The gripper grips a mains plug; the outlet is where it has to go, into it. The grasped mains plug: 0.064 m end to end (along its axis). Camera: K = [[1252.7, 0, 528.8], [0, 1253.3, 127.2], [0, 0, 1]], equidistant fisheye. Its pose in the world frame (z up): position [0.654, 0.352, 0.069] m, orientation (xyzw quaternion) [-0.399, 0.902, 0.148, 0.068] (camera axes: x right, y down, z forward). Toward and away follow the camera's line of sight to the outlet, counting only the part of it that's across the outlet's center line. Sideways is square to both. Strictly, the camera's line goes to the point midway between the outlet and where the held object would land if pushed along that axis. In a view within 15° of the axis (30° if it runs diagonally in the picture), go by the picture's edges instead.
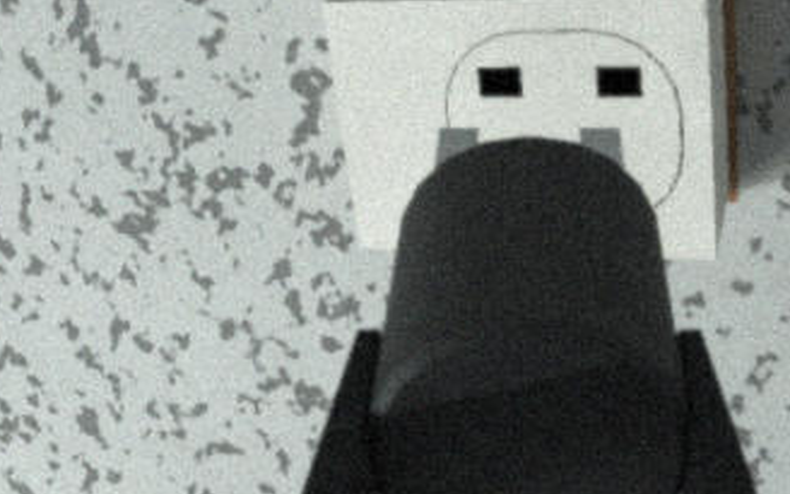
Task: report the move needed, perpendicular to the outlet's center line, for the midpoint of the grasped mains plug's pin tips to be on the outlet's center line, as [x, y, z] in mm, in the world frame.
[-1.2, 2.0, -0.4]
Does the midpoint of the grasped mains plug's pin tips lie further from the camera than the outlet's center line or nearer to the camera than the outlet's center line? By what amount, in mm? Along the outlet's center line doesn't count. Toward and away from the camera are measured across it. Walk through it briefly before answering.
Tip at [529, 189], outlet at [563, 130]
Gap along the axis ≈ 29.3 mm
Pushed straight in, it lands at [565, 118]
Its miss has a component of 11.6 px nearer to the camera
Scale that way ≈ 4.92 px/mm
Offset = 11.6 / 4.92 = 2.4 mm
=> Nearer, 2.4 mm
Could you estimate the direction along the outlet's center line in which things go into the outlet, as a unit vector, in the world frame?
[0.14, -0.12, -0.98]
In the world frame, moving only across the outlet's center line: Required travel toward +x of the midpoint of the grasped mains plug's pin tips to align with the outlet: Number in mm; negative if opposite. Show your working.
Move to the right ≈ 0.5 mm, along [-0.94, -0.34, -0.09]
Move further from the camera ≈ 2.4 mm, along [-0.32, 0.93, -0.17]
x: 0.5 × -0.94 + 2.4 × -0.32 = -1.2 mm
=> -1.2
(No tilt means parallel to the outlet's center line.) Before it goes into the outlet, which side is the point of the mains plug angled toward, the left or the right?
It's angled toward the left.
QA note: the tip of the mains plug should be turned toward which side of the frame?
Right
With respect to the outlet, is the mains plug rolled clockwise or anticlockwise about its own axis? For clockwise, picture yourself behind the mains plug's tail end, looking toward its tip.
Clockwise
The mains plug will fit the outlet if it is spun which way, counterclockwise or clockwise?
counterclockwise
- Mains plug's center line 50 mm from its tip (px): [529, 389]
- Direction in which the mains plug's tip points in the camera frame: [0.00, -0.47, 0.88]
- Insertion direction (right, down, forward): [0.23, -0.39, 0.89]
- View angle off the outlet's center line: 26 deg
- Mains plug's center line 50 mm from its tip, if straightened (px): [440, 360]
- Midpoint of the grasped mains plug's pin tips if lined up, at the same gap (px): [526, 202]
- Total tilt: 14 deg
